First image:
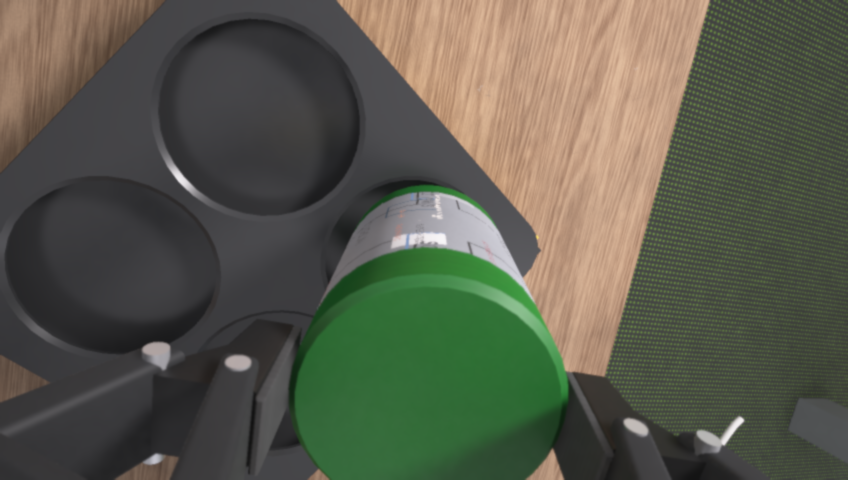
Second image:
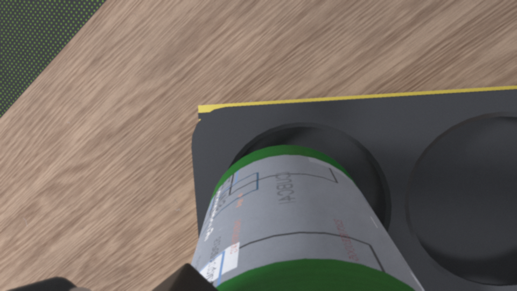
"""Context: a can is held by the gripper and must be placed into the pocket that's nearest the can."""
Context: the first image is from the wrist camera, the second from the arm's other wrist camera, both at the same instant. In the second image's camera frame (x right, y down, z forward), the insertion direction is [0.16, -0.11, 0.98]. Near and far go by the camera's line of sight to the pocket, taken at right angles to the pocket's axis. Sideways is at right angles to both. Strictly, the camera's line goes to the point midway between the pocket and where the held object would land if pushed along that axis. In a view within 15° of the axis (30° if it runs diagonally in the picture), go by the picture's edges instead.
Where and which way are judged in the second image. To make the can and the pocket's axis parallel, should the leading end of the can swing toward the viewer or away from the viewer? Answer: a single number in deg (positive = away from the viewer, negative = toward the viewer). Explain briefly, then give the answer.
Leading end at (285, 216)
30 mm back along its center line: (290, 257)
If it were straight, that would be at (276, 242)
The difference has a component of 11.0 px away from the viewer
At about 2.79 px/mm, that's 11.0 / 2.79 = 3.9 mm
Its back end leans asin(3.9 / 30) = 7° that way, so its leading end points toward the viewer
=> 7

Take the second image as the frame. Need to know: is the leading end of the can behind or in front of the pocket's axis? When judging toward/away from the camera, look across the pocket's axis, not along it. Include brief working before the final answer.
The second image: leading end at (285, 216), pocket at (303, 207)
The first image: leading end at (426, 259), pocket at (409, 261)
Let g be the gap along the axis, d the offset away from the second image's camera, and s the offset to the right in the second image
s ≈ -6.4 mm
In the second image it looks 5.1 mm out along the axis: 0.28 g + 0.96 d + 0.07 s = 5.1
In the first image it looks 2.9 mm out along the axis: 0.42 g - 0.91 d - 0.02 s = 2.9
Solving: g = 11.7 mm, d = 2.4 mm
=> behind

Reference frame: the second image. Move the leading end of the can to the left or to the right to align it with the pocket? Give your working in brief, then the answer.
Leading end at (285, 216), pocket at (303, 207)
Gap along the axis ≈ 11.8 mm
Pushed straight in, it lands at (287, 208)
Its miss has a component of 14.5 px to the left
Scale that way ≈ 2.25 px/mm
Offset = 14.5 / 2.25 = 6.4 mm
=> right

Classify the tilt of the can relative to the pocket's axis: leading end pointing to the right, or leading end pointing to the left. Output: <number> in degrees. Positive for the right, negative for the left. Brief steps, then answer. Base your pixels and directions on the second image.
Leading end at (285, 216)
30 mm back along its center line: (290, 257)
If it were straight, that would be at (276, 242)
The difference has a component of 17.4 px to the right
At about 2.96 px/mm, that's 17.4 / 2.96 = 5.9 mm
Its back end leans asin(5.9 / 30) = 11° that way, so its leading end points to the left
=> -11
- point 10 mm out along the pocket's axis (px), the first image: (414, 270)
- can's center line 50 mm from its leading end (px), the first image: (426, 313)
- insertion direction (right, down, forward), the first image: [-0.23, -0.32, 0.92]
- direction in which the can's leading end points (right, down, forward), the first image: [0.00, -0.30, 0.95]
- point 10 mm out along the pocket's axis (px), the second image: (301, 213)
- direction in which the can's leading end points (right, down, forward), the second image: [0.00, -0.28, 0.96]
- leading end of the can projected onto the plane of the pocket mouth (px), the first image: (419, 250)
